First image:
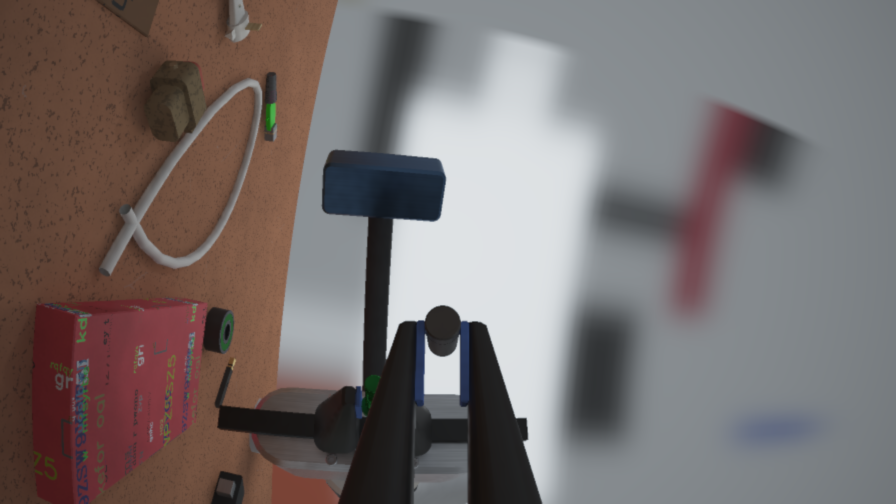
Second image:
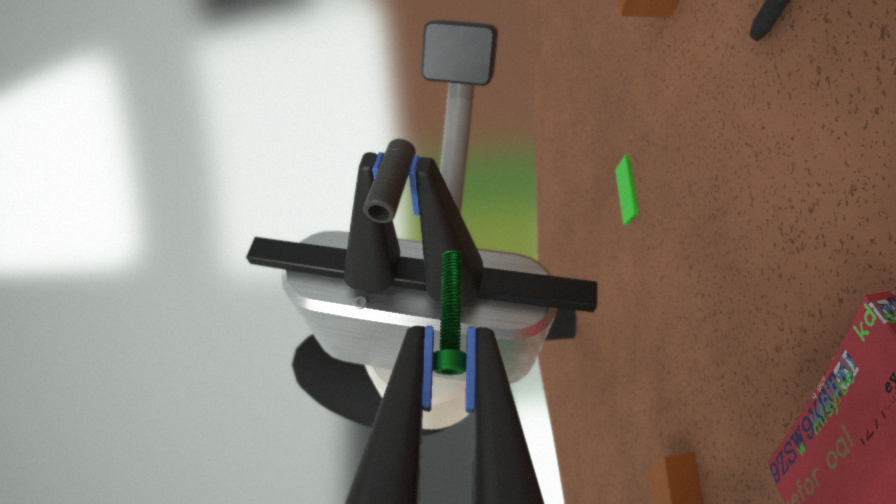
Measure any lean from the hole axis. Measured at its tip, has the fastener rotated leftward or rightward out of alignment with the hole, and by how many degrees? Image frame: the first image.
Rightward, 8°
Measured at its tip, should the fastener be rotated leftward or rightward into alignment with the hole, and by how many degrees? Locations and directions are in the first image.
Leftward, 8°
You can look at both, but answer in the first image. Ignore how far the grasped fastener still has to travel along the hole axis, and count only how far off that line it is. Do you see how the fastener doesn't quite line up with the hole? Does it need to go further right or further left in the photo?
It needs to go further right.
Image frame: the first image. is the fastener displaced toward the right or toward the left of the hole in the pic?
toward the left
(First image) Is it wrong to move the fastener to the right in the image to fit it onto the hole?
No
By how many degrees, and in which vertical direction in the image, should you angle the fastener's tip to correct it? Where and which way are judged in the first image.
10° down
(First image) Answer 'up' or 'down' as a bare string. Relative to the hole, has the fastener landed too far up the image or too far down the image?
down
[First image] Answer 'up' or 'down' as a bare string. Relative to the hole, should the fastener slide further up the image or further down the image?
up
